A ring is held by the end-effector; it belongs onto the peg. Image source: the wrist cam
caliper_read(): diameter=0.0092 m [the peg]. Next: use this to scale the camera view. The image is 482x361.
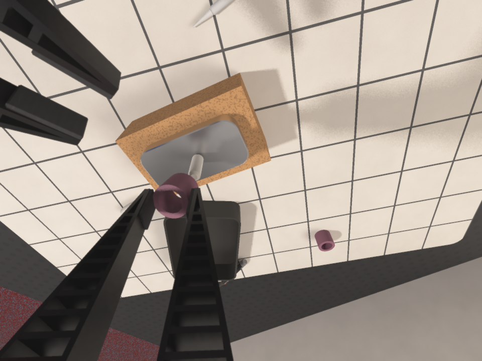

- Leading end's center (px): (183, 188)
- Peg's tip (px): (193, 177)
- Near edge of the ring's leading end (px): (187, 173)
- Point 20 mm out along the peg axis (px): (190, 194)
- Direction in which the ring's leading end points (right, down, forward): [0.13, -0.37, 0.92]
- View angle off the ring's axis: 32°
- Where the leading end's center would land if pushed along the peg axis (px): (186, 174)
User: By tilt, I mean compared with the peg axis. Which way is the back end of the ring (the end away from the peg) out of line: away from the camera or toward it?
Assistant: Toward it
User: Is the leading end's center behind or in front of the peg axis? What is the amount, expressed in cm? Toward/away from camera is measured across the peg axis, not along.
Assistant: 0.1 cm in front
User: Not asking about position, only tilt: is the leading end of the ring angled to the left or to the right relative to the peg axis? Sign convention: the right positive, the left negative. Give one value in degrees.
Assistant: 14
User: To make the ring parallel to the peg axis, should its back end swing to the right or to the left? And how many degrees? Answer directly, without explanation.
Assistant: 14° right
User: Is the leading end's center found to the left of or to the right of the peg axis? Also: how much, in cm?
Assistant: 0.5 cm left
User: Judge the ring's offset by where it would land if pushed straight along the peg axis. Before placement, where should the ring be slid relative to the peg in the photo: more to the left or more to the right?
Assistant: It should be slid more to the right.
